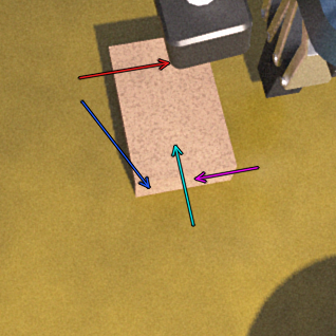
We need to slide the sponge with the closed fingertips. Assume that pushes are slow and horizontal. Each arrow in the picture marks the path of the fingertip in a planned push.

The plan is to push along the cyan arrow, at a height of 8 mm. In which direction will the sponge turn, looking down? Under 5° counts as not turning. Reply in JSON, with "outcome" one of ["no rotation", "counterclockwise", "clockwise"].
{"outcome": "no rotation"}
